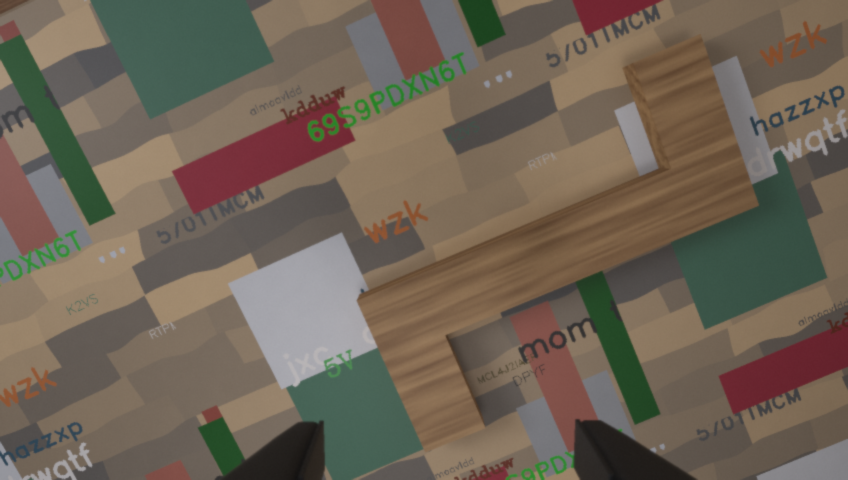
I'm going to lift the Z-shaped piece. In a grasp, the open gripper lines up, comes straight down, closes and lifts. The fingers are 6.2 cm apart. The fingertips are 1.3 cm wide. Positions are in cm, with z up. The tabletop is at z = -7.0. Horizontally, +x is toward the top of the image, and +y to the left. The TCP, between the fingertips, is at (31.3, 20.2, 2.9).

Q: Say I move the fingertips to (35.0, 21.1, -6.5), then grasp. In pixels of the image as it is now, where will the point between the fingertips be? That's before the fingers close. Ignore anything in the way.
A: (415, 244)

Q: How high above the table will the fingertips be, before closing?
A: 0.5 cm

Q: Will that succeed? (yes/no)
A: no

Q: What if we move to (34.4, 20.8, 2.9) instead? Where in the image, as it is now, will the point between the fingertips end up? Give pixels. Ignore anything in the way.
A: (425, 321)

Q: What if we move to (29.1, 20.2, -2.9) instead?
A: (440, 420)

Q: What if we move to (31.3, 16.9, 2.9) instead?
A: (584, 443)
